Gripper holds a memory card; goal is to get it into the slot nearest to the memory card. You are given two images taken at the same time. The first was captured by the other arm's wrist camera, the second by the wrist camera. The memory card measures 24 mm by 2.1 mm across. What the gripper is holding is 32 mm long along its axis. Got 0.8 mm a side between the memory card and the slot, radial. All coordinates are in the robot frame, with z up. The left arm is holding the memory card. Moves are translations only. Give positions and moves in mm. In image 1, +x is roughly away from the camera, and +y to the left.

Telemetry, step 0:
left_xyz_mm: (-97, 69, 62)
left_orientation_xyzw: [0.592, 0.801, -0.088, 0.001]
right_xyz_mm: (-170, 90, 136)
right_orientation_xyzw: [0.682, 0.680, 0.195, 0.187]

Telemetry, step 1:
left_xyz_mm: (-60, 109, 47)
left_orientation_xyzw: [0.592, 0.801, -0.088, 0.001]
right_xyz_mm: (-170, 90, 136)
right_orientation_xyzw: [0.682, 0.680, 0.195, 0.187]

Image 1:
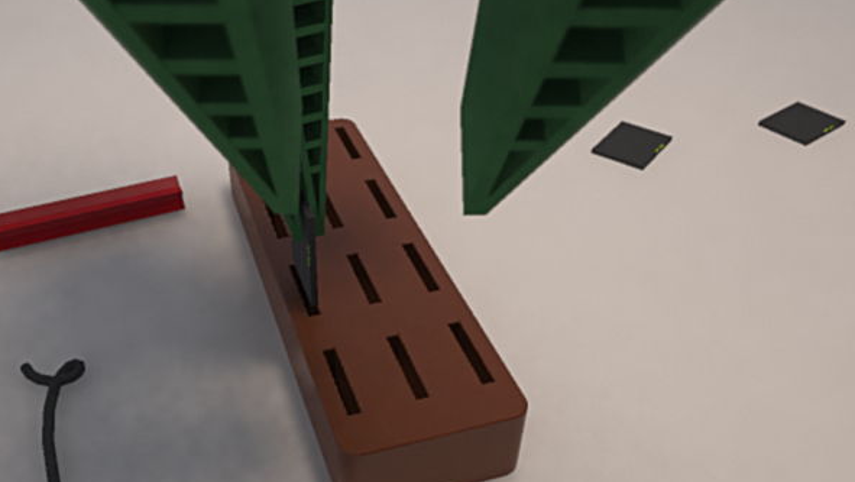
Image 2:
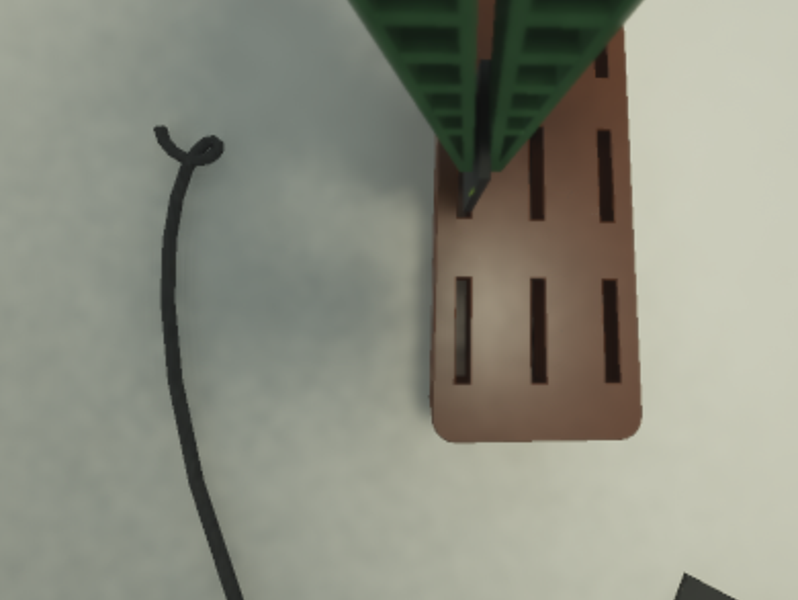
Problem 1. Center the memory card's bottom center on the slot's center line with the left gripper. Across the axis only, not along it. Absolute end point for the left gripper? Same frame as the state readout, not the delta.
(-60, 109, 47)

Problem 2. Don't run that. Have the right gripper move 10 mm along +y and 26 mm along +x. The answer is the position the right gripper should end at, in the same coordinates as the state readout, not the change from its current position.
(-144, 100, 136)
